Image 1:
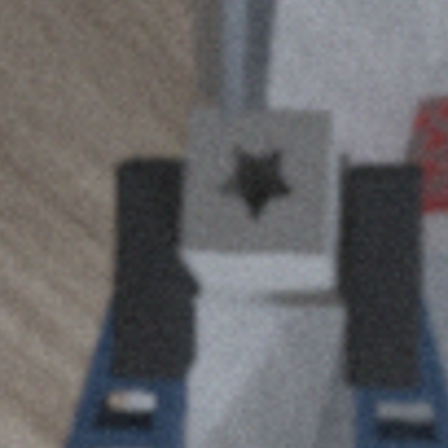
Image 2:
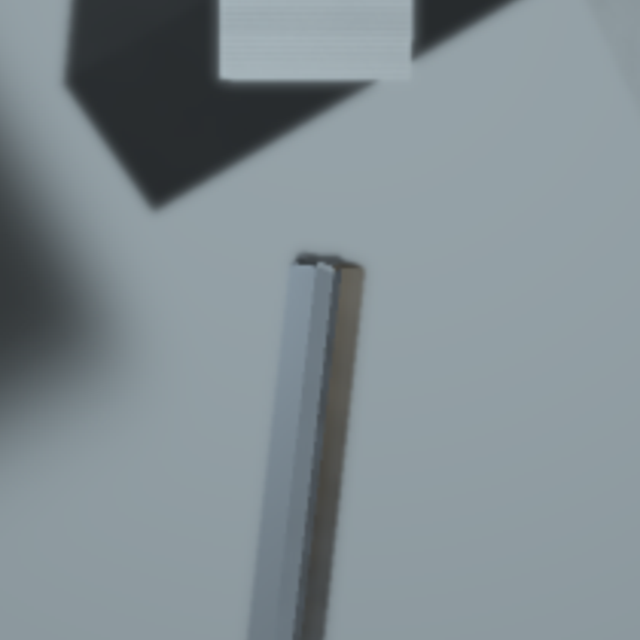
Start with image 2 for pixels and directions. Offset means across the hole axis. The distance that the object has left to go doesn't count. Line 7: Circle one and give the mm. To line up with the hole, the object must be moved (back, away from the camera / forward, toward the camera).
Forward, toward the camera, 5.0 mm
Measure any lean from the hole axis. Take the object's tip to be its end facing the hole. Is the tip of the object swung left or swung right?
It's swung right.
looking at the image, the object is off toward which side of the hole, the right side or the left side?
the right side
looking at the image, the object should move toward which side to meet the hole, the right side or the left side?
the left side
